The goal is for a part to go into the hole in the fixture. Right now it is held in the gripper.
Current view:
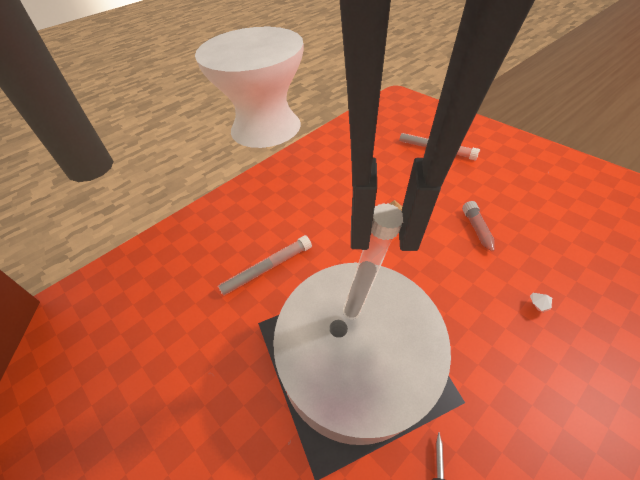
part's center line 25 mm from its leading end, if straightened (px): (354, 293)
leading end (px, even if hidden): (351, 312)
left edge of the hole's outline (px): (329, 327)
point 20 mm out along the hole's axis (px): (339, 315)
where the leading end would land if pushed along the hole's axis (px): (350, 318)

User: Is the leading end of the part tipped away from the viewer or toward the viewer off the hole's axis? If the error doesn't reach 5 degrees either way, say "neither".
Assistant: neither

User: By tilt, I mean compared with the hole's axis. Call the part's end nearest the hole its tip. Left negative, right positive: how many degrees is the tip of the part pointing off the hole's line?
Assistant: -5°

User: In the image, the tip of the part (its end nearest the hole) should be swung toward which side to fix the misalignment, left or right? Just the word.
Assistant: right
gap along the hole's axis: 0.0094 m

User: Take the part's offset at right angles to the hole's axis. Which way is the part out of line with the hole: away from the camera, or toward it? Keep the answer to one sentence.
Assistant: It is out of line away from the camera.

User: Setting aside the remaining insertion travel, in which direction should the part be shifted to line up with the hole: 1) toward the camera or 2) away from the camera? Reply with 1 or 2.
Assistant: 1
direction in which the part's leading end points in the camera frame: [-0.09, 0.58, 0.81]
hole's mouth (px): (338, 328)
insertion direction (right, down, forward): [0.01, 0.54, 0.84]
